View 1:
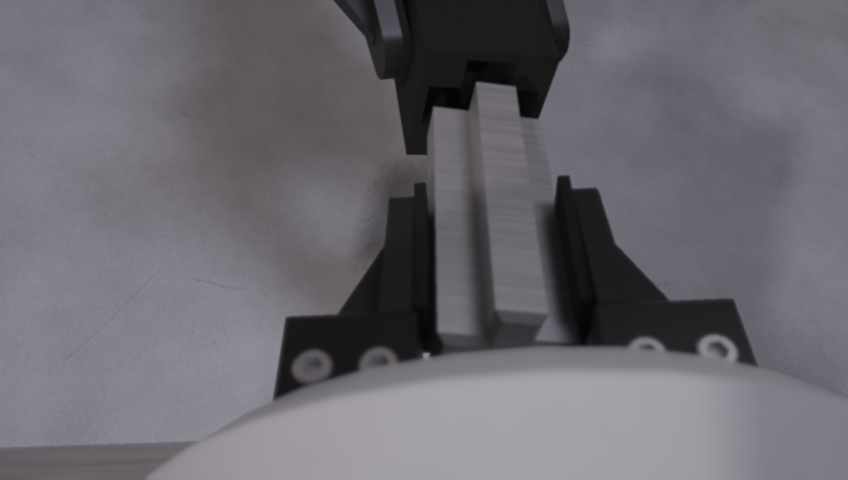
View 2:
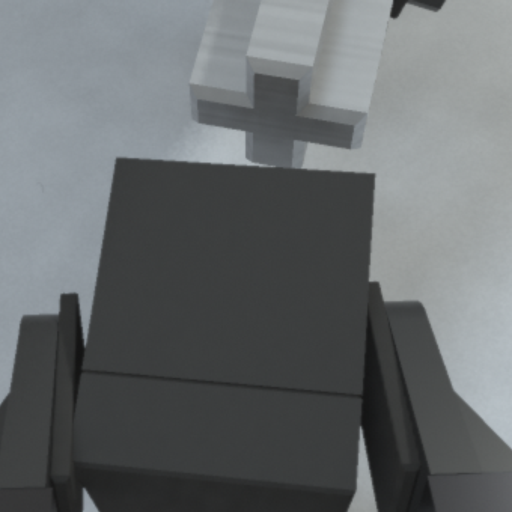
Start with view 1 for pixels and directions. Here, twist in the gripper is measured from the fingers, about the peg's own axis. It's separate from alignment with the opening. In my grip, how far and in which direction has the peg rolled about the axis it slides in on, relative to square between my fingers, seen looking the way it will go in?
12.6° clockwise
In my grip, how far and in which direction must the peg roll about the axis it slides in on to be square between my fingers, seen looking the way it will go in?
12.6° counterclockwise
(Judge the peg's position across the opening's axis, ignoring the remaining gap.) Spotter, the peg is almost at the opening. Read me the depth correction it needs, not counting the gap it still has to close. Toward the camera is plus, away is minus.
-6 mm
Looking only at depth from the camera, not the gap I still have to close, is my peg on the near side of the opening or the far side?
It's on the near side.
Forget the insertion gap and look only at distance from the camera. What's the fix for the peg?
Move it away from the camera.
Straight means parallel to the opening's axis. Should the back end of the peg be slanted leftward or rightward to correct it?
It should be slanted rightward.
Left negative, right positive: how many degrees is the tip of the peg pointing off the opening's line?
6.6°
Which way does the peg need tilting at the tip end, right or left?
Left
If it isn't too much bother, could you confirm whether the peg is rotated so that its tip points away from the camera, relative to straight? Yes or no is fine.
Yes
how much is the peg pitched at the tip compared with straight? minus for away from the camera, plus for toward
-3.1°
